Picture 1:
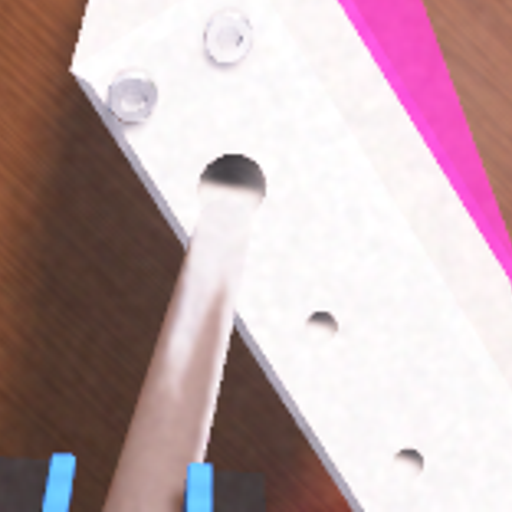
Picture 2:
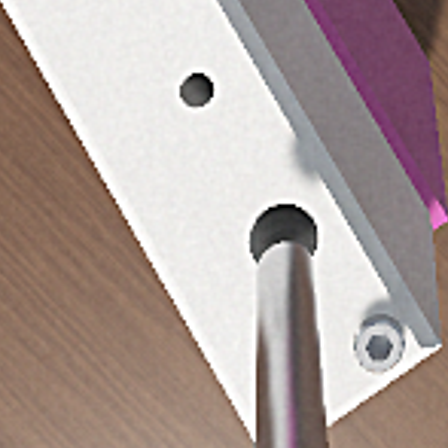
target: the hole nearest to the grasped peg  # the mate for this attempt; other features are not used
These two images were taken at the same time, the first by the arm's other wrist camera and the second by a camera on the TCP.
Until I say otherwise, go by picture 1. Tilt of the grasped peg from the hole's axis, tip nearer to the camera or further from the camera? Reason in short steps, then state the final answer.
Tip at (224, 226)
30 mm back along its center line: (181, 386)
If it were straight, that would be at (223, 450)
The difference has a component of 60.5 px nearer to the camera
At about 11.21 px/mm, that's 60.5 / 11.21 = 5.4 mm
Its rear end leans asin(5.4 / 30) = 10° that way, so its tip points further from the camera
Answer: further
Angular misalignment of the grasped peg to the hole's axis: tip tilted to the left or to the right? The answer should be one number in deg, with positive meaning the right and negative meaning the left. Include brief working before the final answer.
Tip at (224, 226)
30 mm back along its center line: (181, 386)
If it were straight, that would be at (223, 450)
The difference has a component of 41.7 px to the left
At about 11.64 px/mm, that's 41.7 / 11.64 = 3.6 mm
Its rear end leans asin(3.6 / 30) = 7° that way, so its tip points to the right
Answer: 7
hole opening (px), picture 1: (232, 187)
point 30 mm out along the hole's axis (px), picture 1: (233, 385)
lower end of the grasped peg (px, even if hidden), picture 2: (285, 266)
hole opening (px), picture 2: (283, 239)
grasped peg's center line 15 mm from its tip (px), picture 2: (288, 352)
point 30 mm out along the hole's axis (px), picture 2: (251, 360)
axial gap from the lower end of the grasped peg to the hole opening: 7.5 mm
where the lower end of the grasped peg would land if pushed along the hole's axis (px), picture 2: (291, 241)
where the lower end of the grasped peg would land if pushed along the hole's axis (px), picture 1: (224, 185)
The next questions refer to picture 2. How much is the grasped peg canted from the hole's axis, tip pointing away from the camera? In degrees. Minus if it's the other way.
-8
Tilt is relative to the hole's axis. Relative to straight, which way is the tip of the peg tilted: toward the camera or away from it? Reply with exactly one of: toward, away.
toward
